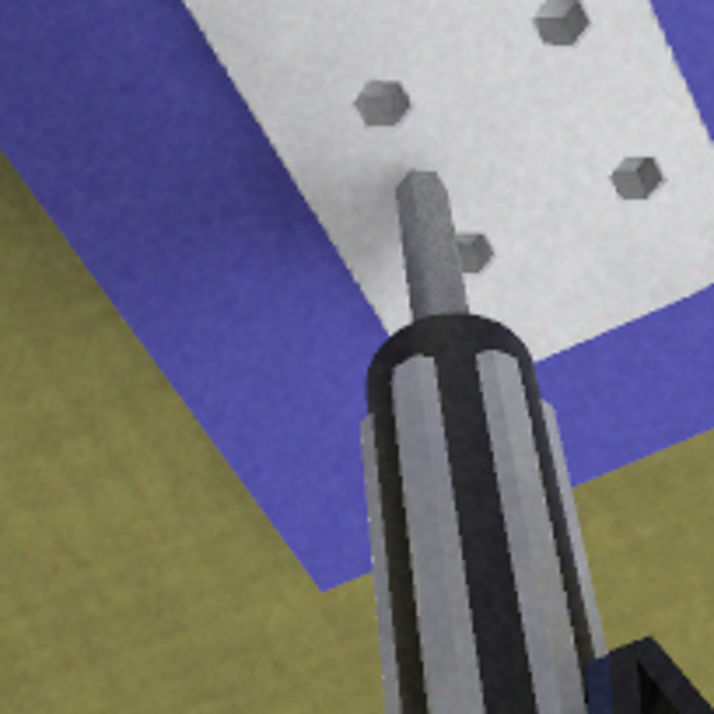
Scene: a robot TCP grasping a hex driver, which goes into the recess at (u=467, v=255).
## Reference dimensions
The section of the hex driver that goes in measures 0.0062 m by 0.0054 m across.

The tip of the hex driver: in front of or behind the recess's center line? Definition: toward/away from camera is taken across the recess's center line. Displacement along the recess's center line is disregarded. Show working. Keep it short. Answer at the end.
Tip at [421, 189], recess at [467, 255]
Gap along the axis ≈ 1.4 mm
Pushed straight in, it lands at [420, 182]
Its miss has a component of 79.0 px toward the viewer
Scale that way ≈ 7.11 px/mm
Offset = 79.0 / 7.11 = 11.1 mm
Answer: in front
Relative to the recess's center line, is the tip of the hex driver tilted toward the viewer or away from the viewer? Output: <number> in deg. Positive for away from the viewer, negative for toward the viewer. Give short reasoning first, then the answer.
Tip at [421, 189]
50 mm back along its center line: [462, 456]
If it were straight, that would be at [462, 456]
The difference has a component of 0.0 px toward the viewer
At about 8.02 px/mm, that's 0.0 / 8.02 = 0.0 mm
Its back end leans asin(0.0 / 50) = 0° that way
Answer: 0
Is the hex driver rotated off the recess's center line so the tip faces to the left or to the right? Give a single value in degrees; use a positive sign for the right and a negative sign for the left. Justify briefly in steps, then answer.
Tip at [421, 189]
50 mm back along its center line: [462, 456]
If it were straight, that would be at [462, 456]
The difference has a component of 0.0 px to the right
At about 10.35 px/mm, that's 0.0 / 10.35 = 0.0 mm
Its back end leans asin(0.0 / 50) = 0° that way
Answer: 0
